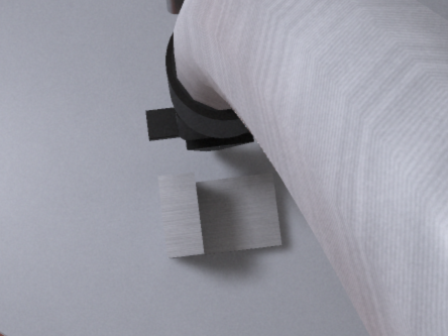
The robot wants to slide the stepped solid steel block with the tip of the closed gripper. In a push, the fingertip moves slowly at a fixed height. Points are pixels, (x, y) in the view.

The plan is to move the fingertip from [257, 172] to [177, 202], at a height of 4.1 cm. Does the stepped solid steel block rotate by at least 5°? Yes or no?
Yes
